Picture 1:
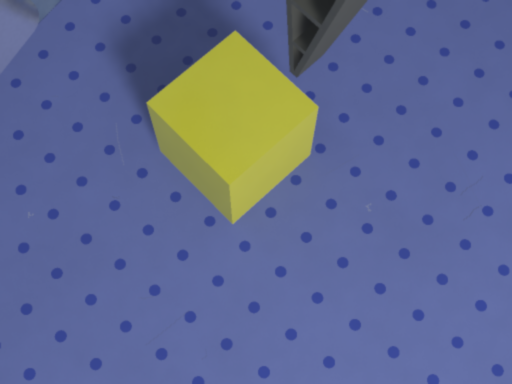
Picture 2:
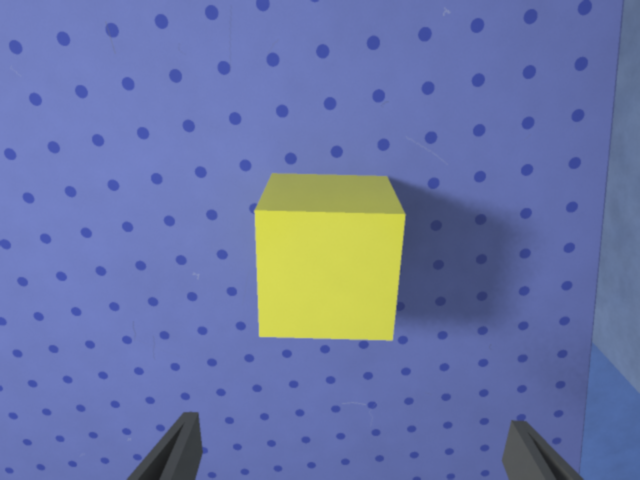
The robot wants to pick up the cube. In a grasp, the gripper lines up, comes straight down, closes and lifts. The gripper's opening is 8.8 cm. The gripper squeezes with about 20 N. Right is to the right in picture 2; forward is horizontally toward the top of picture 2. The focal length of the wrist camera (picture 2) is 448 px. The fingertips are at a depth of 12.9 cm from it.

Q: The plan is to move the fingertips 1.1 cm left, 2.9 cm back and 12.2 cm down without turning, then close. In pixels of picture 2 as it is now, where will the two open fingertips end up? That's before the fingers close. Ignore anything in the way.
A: [243, 302] and [398, 306]

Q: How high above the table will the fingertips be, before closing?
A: 2.2 cm

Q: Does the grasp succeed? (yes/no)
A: yes

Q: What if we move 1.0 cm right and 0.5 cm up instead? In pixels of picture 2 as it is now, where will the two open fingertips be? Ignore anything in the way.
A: [233, 445] and [549, 454]

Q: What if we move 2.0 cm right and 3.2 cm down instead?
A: [281, 362] and [530, 369]

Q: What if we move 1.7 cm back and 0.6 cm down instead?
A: [211, 459] and [491, 466]

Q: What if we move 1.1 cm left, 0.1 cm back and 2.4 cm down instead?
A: [187, 378] and [447, 385]

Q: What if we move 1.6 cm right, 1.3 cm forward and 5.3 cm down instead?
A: [273, 299] and [501, 304]

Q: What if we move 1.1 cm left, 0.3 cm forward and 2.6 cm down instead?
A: [187, 366] and [447, 372]
